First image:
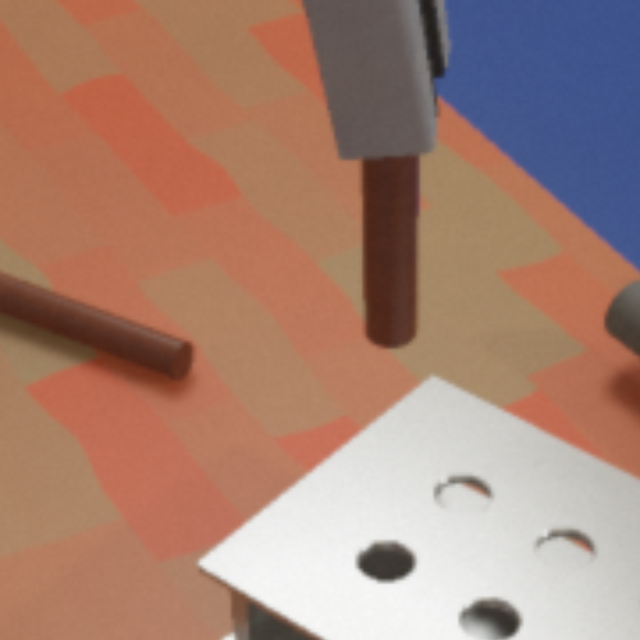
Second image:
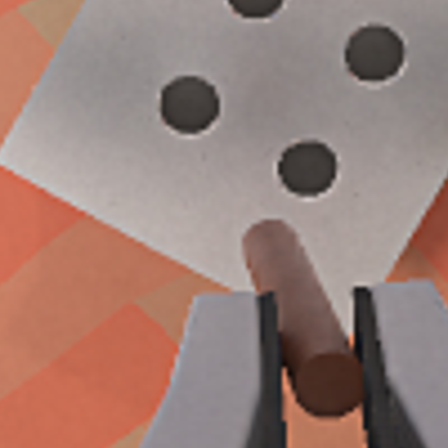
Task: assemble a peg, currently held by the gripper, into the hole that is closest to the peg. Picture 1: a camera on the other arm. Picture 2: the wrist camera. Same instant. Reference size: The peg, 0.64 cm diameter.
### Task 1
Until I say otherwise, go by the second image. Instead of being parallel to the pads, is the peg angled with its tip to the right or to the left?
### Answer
left
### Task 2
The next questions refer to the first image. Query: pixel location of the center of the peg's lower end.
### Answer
(390, 330)
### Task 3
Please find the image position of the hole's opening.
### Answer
(386, 561)
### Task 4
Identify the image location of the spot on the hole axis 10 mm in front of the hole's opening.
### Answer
(386, 504)
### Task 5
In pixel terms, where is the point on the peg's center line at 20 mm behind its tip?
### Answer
(390, 193)
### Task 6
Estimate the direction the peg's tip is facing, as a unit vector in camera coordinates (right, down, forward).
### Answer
[-0.03, 0.56, 0.83]
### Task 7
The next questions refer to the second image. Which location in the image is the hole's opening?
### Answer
(308, 169)
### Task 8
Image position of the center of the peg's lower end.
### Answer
(270, 246)
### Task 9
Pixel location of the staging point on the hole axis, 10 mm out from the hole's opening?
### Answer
(311, 188)
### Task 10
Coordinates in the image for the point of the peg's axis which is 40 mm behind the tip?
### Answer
(323, 369)
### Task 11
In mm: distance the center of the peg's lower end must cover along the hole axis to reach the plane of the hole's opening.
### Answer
33 mm
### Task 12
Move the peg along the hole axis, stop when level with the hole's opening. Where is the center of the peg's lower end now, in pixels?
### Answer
(265, 174)
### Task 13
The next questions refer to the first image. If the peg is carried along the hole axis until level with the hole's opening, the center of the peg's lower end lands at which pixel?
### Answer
(387, 532)
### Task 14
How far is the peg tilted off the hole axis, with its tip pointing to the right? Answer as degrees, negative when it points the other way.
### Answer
1
